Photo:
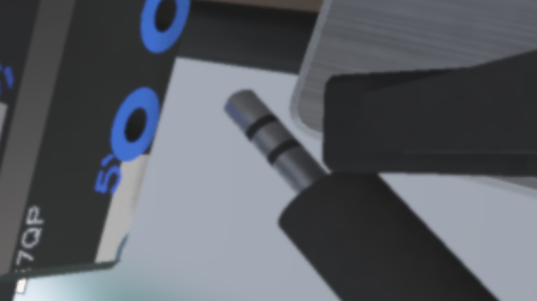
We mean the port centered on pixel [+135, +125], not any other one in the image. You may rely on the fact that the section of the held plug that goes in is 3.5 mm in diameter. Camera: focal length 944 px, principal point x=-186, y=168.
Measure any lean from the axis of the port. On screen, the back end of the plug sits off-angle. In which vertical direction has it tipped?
Down
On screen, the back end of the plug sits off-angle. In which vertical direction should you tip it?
Up
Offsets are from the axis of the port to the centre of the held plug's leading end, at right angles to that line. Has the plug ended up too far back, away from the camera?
Yes
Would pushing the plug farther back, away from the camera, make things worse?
Yes
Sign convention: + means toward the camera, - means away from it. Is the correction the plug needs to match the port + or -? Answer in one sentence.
The correction is +.
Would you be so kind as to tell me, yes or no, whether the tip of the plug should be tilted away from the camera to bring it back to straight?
No
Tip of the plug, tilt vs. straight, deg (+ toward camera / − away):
-3°
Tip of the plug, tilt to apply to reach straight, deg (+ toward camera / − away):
3°
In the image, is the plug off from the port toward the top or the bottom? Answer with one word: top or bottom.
top
